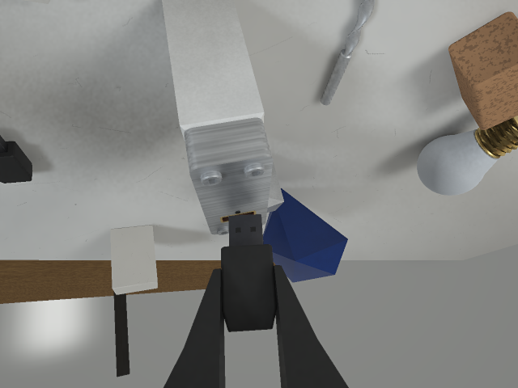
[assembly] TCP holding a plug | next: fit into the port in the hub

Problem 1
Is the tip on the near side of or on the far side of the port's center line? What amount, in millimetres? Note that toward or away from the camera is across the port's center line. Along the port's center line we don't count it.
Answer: 5.3 mm to the near side

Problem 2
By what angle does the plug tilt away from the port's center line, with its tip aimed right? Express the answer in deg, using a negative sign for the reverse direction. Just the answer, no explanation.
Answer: +8.6

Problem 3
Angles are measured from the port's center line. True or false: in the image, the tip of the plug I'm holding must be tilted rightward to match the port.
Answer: False

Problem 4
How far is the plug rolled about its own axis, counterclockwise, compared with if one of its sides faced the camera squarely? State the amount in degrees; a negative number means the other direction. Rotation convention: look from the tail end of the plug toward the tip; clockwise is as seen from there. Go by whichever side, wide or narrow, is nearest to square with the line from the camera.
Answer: 0.0
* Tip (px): [245, 216]
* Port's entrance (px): [238, 216]
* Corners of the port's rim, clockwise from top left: [221, 217], [254, 211], [253, 215], [222, 221]
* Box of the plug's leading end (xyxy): [228, 213, 261, 219]
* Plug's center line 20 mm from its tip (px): [247, 271]
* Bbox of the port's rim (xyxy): [221, 211, 254, 221]
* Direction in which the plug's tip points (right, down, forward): [-0.06, -0.91, 0.41]
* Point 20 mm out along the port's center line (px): [248, 267]
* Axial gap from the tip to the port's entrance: 2.6 mm
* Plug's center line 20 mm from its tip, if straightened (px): [256, 270]
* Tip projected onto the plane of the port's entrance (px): [243, 210]
